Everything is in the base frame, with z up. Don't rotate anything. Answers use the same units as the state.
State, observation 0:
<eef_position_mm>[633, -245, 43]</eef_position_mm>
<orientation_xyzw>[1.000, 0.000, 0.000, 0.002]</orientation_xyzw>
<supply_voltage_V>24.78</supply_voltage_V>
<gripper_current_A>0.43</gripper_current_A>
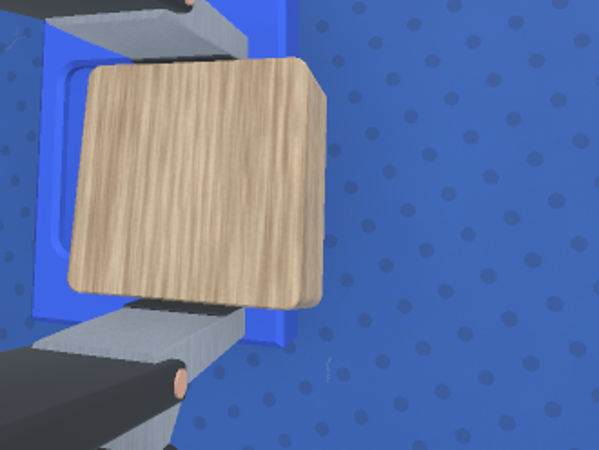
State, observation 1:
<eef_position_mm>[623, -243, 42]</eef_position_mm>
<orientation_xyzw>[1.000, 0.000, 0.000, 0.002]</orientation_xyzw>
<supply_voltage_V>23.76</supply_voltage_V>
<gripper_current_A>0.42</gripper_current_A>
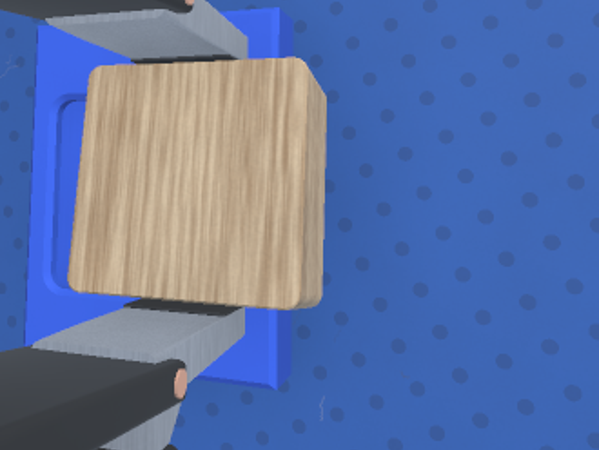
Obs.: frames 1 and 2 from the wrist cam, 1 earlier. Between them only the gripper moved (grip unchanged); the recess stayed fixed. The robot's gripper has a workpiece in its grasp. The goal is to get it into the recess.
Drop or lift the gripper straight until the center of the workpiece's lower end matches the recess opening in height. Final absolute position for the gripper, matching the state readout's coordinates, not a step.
[623, -243, 31]
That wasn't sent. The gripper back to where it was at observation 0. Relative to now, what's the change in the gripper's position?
[10, -2, 1]
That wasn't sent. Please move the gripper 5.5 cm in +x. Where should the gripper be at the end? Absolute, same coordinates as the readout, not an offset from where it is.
[678, -243, 42]
